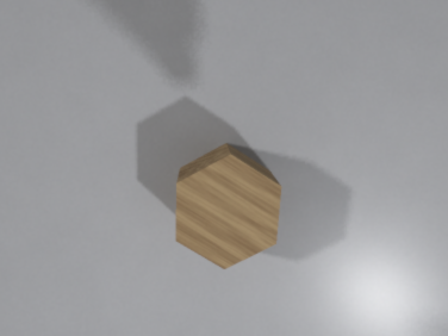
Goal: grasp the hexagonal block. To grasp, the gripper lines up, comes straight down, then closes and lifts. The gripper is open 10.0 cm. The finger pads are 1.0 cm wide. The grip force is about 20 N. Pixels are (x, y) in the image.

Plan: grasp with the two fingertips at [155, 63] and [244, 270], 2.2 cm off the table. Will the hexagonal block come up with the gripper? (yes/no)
yes
